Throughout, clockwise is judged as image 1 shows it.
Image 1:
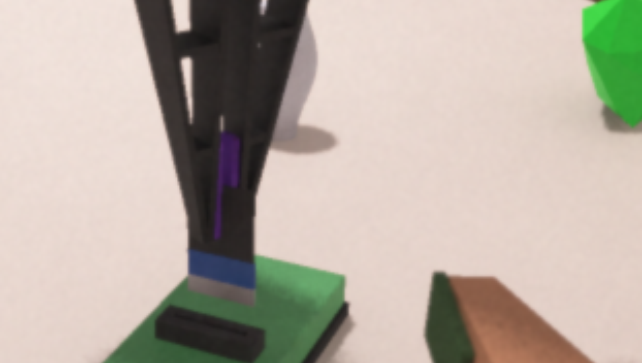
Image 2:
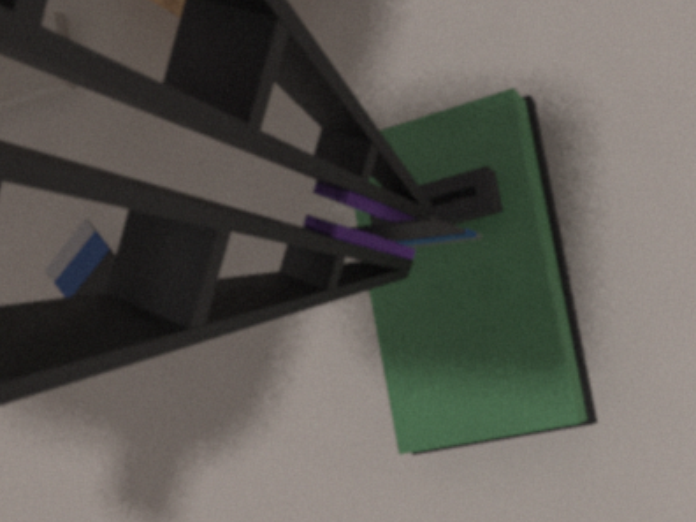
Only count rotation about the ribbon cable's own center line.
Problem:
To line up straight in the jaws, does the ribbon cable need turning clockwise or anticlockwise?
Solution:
Clockwise

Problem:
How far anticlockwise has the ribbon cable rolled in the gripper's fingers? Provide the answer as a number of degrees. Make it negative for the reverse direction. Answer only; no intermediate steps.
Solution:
24

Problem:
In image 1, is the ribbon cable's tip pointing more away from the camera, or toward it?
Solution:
Away
